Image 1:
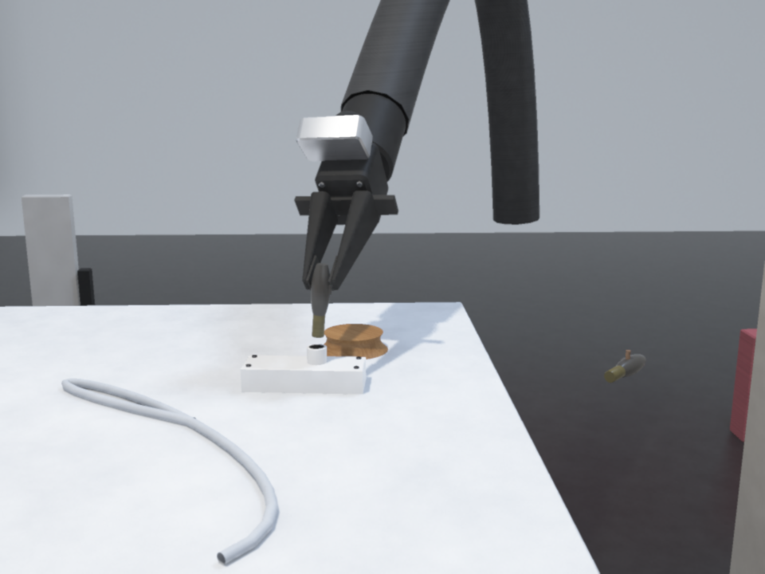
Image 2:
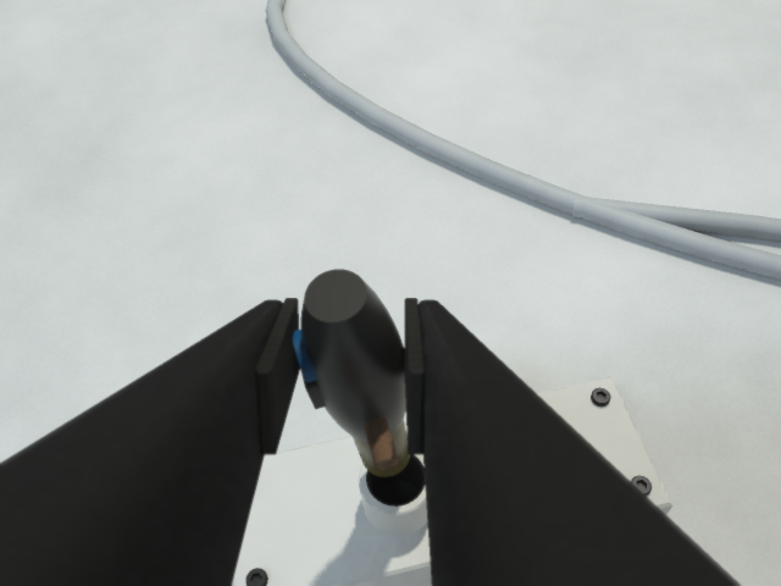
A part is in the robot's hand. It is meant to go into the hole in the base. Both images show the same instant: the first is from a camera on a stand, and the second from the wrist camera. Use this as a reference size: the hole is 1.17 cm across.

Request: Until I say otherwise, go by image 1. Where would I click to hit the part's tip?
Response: (317, 336)
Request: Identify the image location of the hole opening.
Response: (316, 346)
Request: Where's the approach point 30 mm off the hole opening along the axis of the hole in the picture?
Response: (315, 311)
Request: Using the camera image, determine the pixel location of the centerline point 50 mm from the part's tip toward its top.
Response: (321, 276)
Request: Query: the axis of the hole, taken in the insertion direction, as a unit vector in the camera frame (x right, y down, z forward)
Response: [0.00, 0.97, 0.24]
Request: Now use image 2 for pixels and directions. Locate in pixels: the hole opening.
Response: (395, 477)
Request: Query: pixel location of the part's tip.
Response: (386, 453)
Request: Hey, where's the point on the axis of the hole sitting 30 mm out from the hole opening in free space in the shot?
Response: (388, 411)
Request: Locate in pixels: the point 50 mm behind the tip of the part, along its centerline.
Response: (346, 330)
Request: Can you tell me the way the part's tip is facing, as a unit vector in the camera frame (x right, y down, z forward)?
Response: [0.11, 0.55, 0.83]
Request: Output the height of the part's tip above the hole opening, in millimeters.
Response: 9.3 mm
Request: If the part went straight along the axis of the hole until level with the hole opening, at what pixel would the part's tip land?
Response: (388, 472)
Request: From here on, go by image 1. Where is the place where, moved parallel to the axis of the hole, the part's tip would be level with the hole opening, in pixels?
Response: (318, 347)
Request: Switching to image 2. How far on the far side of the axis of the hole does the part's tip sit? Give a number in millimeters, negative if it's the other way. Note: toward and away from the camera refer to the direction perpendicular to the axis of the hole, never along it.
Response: 1.4
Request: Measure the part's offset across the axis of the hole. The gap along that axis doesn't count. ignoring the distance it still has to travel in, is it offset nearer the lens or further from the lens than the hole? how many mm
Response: further from the lens, 1.4 mm
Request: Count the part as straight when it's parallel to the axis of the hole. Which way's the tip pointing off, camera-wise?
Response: Away from the camera.
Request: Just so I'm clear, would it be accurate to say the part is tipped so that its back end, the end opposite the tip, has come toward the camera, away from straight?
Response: Yes
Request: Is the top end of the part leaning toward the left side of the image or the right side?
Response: Left side
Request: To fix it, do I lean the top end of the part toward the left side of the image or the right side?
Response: Right side
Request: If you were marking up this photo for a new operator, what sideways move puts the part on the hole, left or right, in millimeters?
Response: Right, 1.5 mm
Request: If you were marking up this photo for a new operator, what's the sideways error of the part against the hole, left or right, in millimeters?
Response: Left, 1.5 mm
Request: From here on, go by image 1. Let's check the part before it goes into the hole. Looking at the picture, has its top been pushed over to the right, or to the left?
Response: Right
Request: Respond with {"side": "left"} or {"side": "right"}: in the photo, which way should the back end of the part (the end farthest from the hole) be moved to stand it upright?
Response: {"side": "left"}
